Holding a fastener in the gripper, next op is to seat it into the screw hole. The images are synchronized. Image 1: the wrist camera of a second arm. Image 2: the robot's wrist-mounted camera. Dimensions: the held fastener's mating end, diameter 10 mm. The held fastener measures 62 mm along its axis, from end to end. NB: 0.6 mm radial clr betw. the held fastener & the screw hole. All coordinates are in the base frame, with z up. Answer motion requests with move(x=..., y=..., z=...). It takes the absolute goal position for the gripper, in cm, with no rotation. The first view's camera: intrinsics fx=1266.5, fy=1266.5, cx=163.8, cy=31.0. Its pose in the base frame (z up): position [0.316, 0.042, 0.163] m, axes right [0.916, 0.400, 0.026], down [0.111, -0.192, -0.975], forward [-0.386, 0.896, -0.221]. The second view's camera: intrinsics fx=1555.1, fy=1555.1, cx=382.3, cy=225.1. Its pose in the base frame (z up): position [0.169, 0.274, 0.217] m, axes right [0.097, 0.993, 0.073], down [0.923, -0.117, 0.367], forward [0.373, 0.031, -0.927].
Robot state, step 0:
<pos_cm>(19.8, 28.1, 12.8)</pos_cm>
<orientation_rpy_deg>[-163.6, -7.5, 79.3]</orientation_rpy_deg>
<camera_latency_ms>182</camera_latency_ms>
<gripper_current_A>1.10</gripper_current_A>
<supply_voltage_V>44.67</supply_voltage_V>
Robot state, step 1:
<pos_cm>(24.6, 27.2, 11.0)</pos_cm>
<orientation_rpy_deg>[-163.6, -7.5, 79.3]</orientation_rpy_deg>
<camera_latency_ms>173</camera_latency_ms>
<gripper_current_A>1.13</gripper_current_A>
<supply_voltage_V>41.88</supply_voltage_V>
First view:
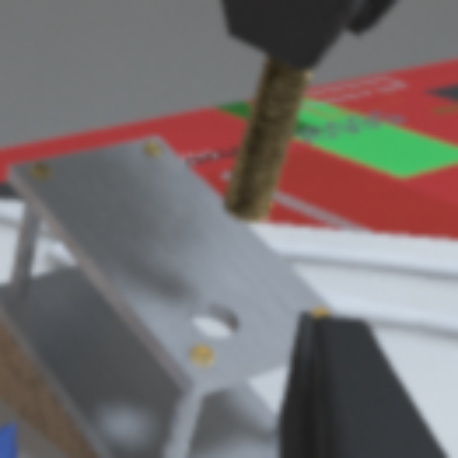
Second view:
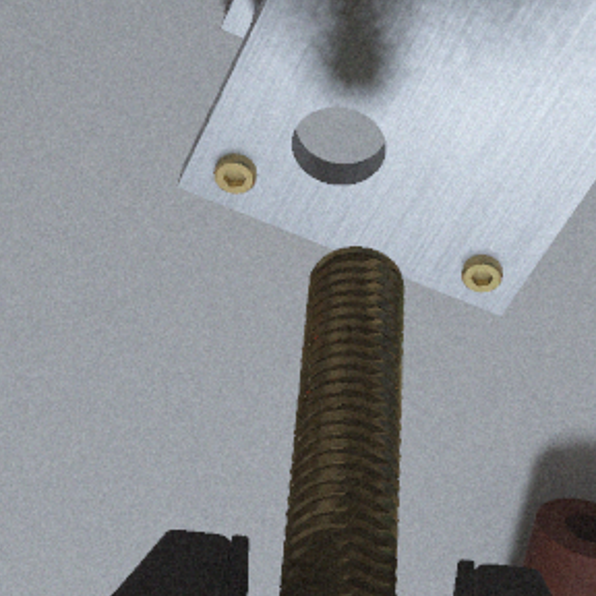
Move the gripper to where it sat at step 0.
move(x=19.8, y=28.1, z=12.8)

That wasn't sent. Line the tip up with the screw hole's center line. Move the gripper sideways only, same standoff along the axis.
move(x=24.7, y=26.8, z=10.9)
